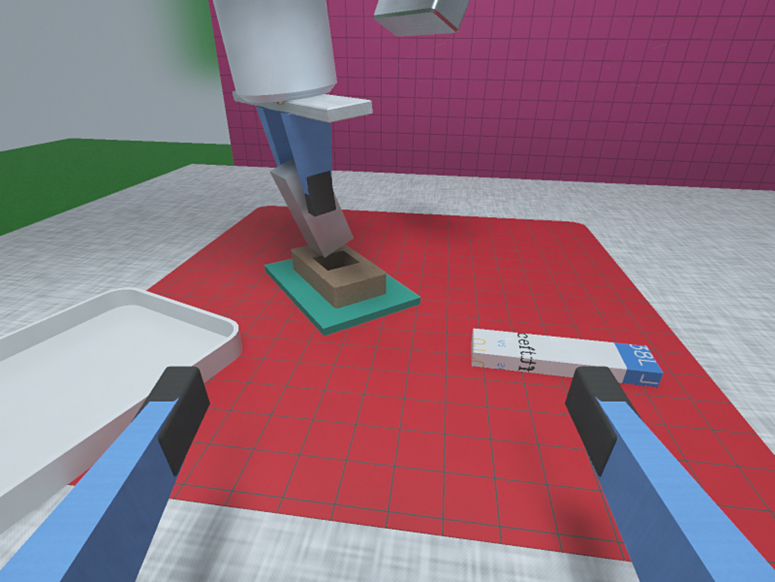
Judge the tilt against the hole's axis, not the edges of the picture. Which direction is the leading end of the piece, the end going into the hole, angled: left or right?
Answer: right
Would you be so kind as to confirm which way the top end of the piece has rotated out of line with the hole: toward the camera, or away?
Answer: Toward
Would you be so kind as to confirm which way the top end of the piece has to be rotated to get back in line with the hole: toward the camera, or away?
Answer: Away
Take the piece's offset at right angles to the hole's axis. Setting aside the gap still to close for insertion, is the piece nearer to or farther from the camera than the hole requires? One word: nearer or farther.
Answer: farther
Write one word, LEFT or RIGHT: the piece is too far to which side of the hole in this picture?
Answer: LEFT
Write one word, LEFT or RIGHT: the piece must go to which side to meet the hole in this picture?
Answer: RIGHT
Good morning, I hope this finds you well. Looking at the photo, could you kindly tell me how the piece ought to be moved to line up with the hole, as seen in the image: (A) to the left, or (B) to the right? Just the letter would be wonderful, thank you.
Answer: B
